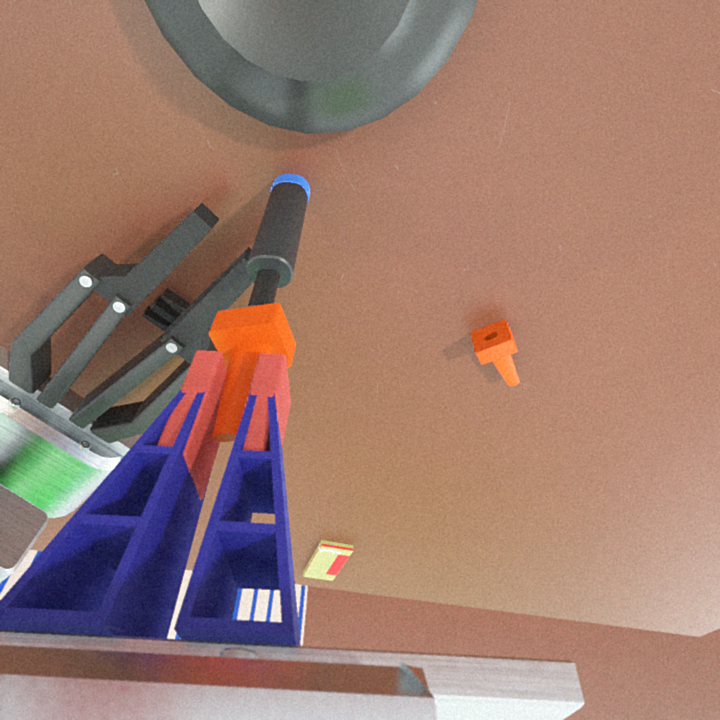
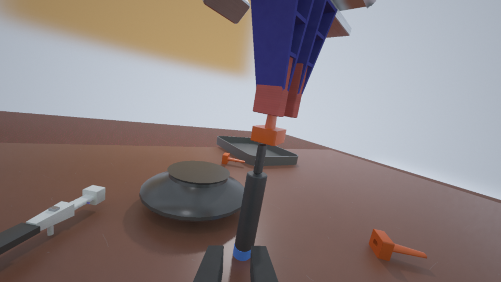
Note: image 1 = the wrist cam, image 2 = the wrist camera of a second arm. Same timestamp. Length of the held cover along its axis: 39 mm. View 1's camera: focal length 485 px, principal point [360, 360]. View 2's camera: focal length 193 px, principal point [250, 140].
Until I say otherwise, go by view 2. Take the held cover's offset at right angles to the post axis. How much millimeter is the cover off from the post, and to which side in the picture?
2.8 mm to the right
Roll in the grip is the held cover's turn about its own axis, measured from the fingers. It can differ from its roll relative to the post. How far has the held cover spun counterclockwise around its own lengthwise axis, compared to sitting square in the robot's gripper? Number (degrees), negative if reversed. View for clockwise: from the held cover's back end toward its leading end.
+13.0
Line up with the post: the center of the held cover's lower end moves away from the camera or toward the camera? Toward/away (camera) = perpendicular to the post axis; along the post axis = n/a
Away
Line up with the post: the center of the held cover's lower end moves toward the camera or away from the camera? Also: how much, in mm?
Away, 2.4 mm
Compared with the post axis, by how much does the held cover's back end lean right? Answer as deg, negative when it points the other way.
-0.5
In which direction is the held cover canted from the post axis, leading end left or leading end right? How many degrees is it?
Right, 0.5°
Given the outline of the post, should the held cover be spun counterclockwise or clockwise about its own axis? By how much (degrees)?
Clockwise, 13.2°
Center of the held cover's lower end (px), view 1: [257, 328]
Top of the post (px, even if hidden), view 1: [258, 313]
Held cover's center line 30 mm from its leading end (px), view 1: [233, 407]
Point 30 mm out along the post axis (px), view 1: [238, 389]
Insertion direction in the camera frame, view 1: [0.01, -0.69, 0.73]
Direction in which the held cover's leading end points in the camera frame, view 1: [0.04, -0.69, 0.72]
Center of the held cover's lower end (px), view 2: [267, 141]
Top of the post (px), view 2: [262, 143]
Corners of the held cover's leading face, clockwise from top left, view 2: [249, 140], [262, 137], [284, 142], [273, 146]
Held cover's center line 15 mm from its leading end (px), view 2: [271, 118]
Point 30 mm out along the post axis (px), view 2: [271, 97]
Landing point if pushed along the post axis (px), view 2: [267, 145]
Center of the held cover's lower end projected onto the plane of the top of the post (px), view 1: [258, 323]
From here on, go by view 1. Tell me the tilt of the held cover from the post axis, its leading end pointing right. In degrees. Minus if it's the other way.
+1.5
